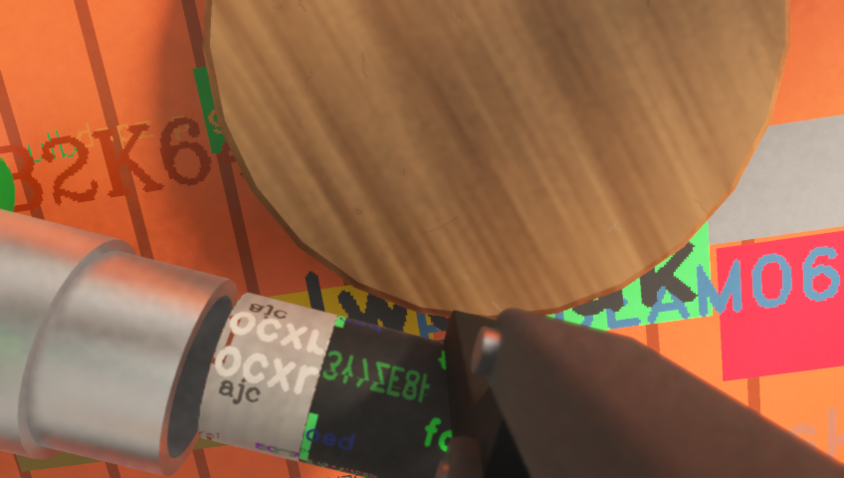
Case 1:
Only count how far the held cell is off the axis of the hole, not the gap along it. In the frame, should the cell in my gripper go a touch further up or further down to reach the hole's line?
down
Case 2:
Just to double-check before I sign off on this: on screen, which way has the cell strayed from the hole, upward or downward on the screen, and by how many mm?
Upward, 2.7 mm
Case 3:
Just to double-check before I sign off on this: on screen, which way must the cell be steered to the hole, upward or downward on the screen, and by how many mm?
Downward, 2.7 mm
